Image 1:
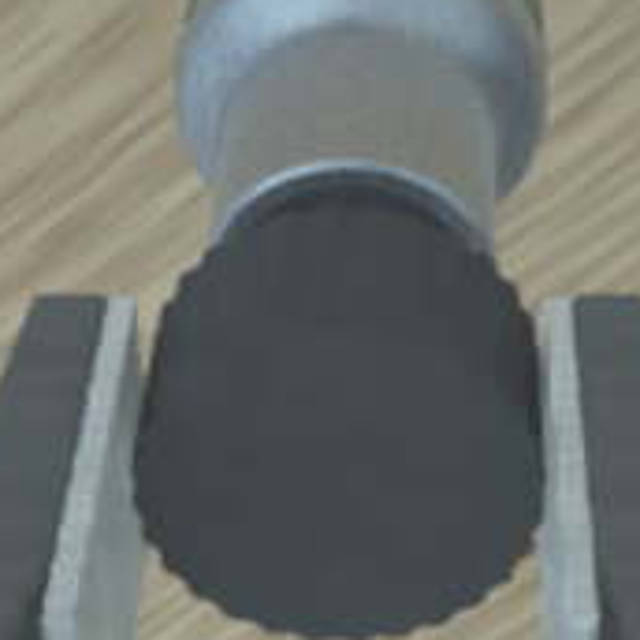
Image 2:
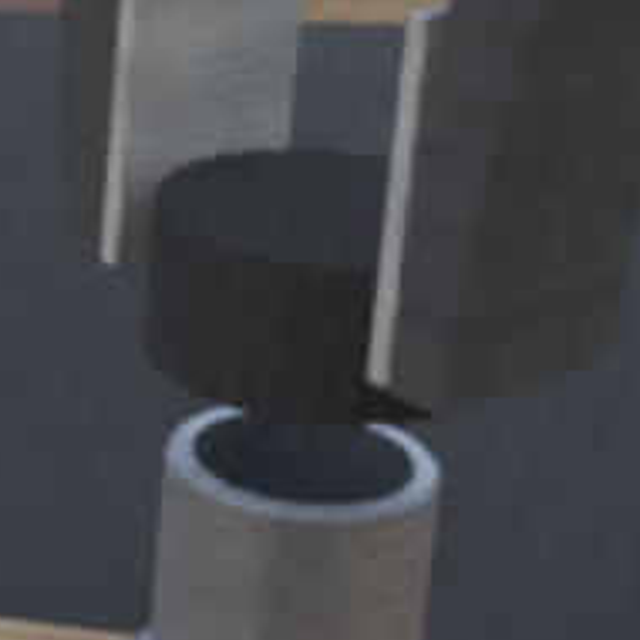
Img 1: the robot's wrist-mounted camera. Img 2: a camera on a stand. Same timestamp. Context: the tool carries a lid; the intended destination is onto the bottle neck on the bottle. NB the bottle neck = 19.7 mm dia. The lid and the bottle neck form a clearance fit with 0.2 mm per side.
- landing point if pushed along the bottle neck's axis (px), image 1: [351, 284]
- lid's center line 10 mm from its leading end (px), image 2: [326, 227]
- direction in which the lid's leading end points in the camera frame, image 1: [0.00, -0.49, 0.87]
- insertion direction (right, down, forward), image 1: [0.00, -0.48, 0.87]
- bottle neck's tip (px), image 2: [302, 456]
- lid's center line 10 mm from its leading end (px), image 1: [340, 473]
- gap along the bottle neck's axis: 8.1 mm
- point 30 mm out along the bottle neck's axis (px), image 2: [342, 68]
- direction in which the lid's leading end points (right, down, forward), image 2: [0.00, 0.94, 0.35]
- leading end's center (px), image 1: [346, 363]

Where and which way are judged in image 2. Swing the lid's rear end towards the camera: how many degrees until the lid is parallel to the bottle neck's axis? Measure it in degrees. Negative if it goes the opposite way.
0

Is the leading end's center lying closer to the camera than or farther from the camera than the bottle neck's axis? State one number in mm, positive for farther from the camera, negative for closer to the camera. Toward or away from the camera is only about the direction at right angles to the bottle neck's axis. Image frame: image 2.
0.0
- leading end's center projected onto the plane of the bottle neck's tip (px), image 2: [303, 456]
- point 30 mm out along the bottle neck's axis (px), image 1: [332, 624]
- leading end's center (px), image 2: [313, 355]
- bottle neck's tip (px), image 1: [351, 285]
